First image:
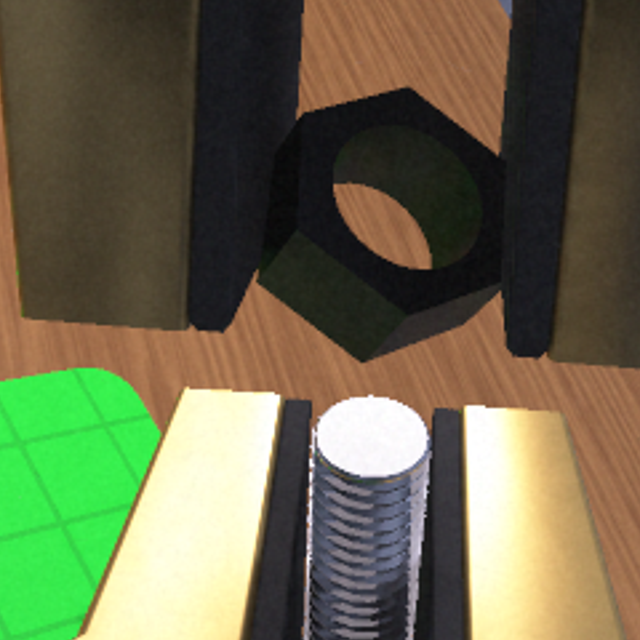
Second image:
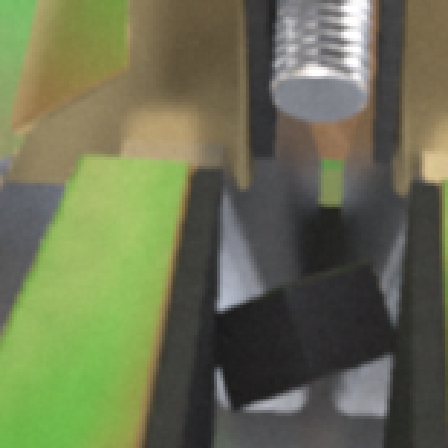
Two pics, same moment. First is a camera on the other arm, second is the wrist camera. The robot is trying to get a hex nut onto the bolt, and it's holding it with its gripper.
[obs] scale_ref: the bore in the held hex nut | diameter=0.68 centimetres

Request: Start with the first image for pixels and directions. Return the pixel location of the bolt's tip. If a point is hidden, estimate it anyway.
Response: [372, 435]
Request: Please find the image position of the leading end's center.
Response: [361, 250]
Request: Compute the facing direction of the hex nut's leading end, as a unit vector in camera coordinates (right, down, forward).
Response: [-0.40, 0.51, 0.76]
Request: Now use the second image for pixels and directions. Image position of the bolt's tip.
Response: [319, 98]
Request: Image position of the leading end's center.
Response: [290, 289]
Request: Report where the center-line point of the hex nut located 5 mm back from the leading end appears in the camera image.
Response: [319, 378]
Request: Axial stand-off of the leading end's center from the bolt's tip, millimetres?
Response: 12 mm
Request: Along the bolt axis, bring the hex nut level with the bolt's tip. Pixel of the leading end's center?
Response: [302, 105]
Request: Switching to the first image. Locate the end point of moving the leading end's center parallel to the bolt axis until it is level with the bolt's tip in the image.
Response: [350, 445]
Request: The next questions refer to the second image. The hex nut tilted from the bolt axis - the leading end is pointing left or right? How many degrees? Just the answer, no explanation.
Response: Left, 22.1°
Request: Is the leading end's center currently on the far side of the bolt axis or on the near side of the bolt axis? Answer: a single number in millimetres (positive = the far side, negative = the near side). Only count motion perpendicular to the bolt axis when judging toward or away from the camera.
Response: +1
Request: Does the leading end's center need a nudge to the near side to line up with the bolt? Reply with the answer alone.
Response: Yes
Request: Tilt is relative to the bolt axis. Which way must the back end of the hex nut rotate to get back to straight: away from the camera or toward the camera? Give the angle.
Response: Toward the camera, 21.3°
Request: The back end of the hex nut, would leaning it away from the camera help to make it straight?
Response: No
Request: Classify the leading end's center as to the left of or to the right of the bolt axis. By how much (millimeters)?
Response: Left, 1 mm
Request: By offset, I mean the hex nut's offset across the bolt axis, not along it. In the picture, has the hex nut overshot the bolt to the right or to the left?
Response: It has overshot to the left.
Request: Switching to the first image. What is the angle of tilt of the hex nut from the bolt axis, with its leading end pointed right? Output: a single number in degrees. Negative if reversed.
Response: -21.2
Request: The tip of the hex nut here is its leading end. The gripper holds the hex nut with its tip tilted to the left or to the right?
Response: The tip is tilted to the left.
